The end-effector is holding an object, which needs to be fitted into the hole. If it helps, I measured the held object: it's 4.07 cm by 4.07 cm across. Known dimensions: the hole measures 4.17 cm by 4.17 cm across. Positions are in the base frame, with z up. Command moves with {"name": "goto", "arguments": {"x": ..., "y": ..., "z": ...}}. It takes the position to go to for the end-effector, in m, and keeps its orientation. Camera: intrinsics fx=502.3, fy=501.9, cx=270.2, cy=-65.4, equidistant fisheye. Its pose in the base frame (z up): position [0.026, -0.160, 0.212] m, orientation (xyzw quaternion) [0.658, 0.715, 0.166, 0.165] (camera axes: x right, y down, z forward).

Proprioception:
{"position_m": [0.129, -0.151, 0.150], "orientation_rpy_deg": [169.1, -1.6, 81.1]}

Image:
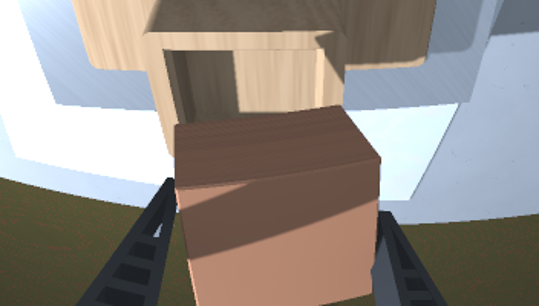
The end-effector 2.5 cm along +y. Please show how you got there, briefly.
Now at [0.129, -0.151, 0.150]
Move by [0.000, 0.025, 0.000]
x: 0.129 + 0.000 = 0.129
y: -0.151 + 0.025 = -0.126
z: 0.150 + 0.000 = 0.150
So: {"name": "goto", "arguments": {"x": 0.129, "y": -0.126, "z": 0.150}}
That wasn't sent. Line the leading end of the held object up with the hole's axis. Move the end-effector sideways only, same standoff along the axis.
{"name": "goto", "arguments": {"x": 0.133, "y": -0.156, "z": 0.150}}
